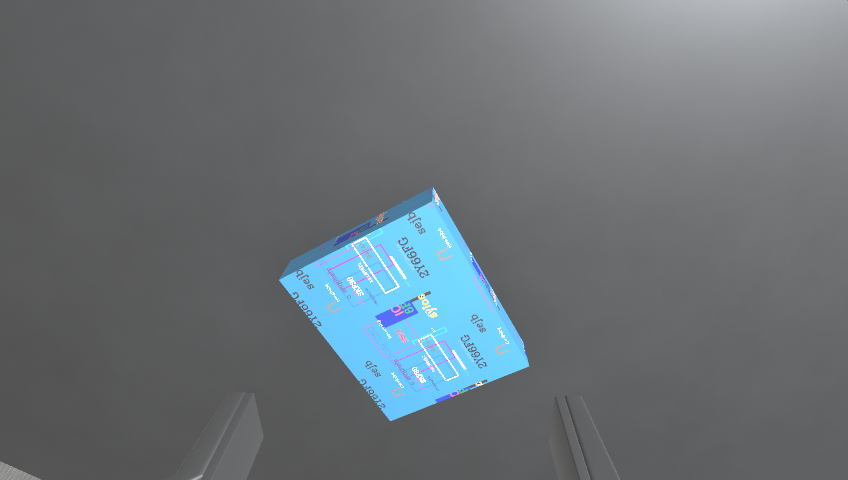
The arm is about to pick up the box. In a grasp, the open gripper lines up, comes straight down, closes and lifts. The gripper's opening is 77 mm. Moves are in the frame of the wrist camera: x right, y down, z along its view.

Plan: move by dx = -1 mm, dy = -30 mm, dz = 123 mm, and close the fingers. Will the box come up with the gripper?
No
